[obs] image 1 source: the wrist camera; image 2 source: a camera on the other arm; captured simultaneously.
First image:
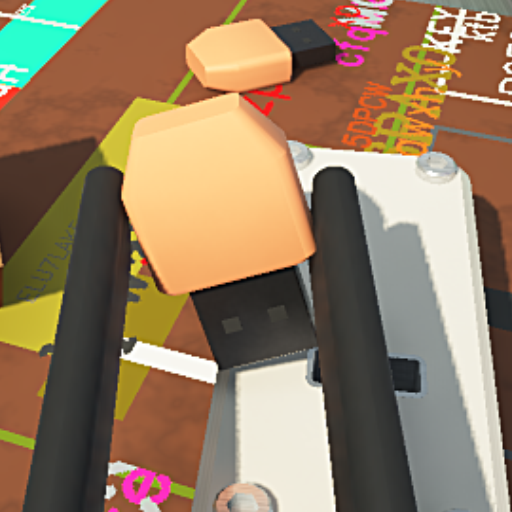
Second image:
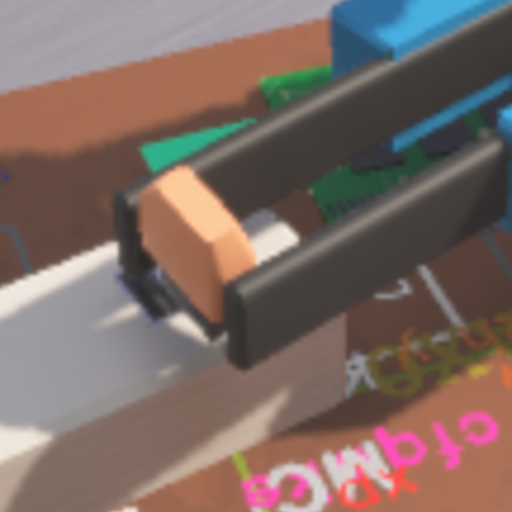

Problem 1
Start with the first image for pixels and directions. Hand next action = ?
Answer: Tilt the held piece's back end 19 deg right and 8 deg towards the camera, pivoting on its tip. Turn it 8 deg clockwise, as seen from its back end. Shift the held piece 11.4 mm right and 2.4 mm away from the camera. Then slide it straight in.
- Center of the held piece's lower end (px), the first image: (269,348)
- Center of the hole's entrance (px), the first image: (366,371)
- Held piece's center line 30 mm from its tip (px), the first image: (187,119)
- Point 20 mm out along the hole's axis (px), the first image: (379,240)
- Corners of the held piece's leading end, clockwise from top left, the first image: (219,348), (318,324), (320,347), (218,373)
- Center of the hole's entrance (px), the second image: (149,292)
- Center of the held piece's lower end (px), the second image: (198,307)
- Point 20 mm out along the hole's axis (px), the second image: (139,191)
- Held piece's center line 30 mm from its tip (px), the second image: (196,205)
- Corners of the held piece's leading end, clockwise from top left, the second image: (161,287), (185,270), (235,327), (211,344)
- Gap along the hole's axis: 4.6 mm
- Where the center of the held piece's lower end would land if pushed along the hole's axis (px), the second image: (200,329)
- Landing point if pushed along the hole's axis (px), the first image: (268,376)
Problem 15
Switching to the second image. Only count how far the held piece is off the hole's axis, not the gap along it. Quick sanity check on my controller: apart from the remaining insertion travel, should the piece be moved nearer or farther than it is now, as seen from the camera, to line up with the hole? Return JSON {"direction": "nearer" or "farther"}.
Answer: {"direction": "farther"}
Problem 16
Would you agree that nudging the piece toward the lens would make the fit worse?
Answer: Yes
